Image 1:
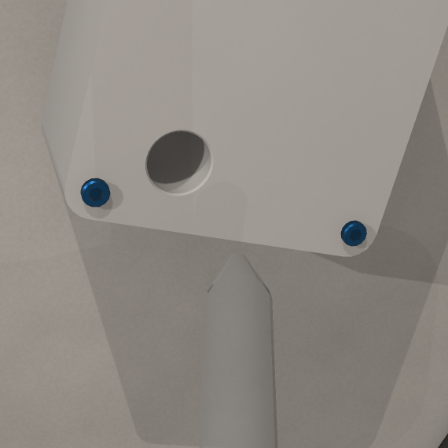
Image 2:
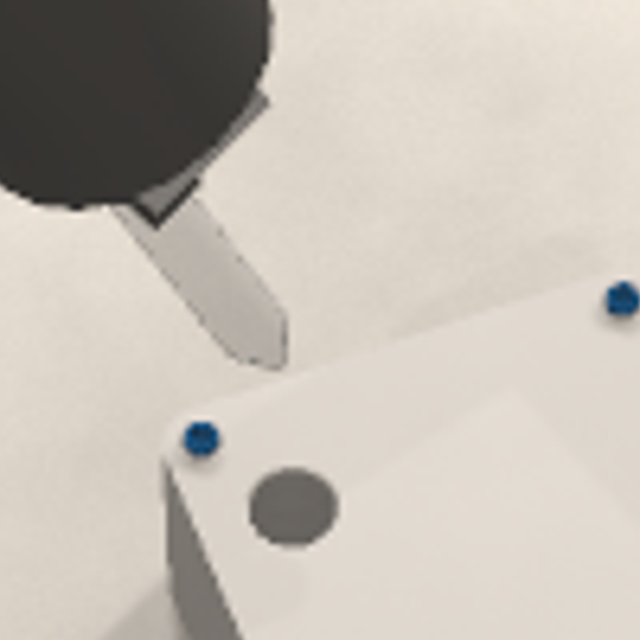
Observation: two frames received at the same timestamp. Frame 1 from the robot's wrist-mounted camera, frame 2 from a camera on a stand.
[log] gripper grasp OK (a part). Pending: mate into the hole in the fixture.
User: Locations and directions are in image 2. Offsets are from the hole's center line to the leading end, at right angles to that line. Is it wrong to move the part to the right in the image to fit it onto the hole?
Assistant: No
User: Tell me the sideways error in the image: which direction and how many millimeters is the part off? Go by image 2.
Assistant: Left, 1.4 mm
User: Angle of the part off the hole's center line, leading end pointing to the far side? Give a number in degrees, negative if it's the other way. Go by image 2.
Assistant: -3
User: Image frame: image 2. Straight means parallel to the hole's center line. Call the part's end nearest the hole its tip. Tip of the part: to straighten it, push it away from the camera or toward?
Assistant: Away
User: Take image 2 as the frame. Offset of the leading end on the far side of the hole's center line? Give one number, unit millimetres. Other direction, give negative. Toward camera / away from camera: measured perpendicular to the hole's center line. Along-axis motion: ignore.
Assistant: -0.6
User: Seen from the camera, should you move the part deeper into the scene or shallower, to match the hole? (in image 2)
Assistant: Deeper
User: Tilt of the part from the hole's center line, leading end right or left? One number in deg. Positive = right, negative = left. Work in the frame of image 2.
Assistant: 24
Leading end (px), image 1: [238, 259]
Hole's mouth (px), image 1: [179, 163]
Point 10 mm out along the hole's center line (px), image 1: [193, 182]
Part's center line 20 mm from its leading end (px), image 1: [238, 362]
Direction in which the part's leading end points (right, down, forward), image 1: [-0.01, -0.64, 0.77]
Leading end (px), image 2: [280, 363]
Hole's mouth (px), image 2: [292, 507]
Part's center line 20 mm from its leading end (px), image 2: [216, 282]
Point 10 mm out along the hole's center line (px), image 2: [292, 470]
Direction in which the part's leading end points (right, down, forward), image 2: [0.39, 0.54, 0.74]
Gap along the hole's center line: 38.6 mm
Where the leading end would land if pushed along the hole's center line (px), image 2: [282, 511]
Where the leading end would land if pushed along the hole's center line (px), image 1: [178, 171]
